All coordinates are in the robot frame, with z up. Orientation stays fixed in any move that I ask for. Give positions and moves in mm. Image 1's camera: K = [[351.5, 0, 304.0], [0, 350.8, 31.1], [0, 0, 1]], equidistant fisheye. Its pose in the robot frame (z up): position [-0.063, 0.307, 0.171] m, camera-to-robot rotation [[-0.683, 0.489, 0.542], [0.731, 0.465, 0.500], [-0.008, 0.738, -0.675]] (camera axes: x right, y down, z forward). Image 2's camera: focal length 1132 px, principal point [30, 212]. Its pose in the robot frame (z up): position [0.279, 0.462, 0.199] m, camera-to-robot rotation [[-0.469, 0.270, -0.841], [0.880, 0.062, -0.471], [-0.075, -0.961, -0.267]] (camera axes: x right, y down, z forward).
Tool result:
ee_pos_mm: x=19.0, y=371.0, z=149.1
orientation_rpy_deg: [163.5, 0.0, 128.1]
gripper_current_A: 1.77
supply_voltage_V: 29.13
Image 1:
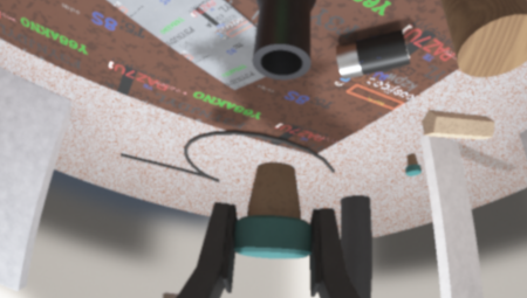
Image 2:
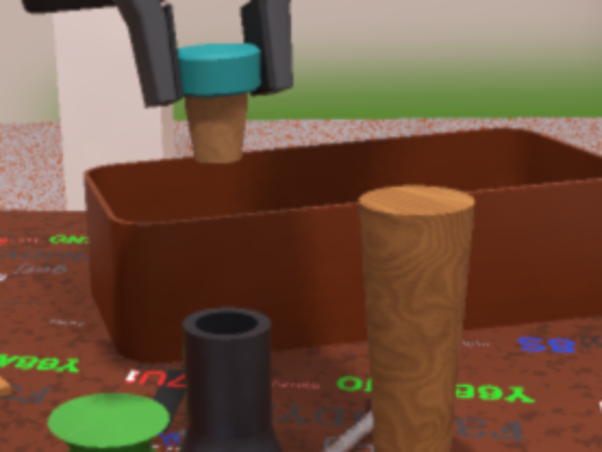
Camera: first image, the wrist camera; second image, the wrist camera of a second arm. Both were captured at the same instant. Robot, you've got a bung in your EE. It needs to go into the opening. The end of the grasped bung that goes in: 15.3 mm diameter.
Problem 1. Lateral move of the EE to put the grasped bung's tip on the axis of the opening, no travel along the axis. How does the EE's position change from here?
x=2.2, y=1.6, z=0.0
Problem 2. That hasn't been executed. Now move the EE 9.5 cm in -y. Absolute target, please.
x=19.0, y=276.0, z=149.1
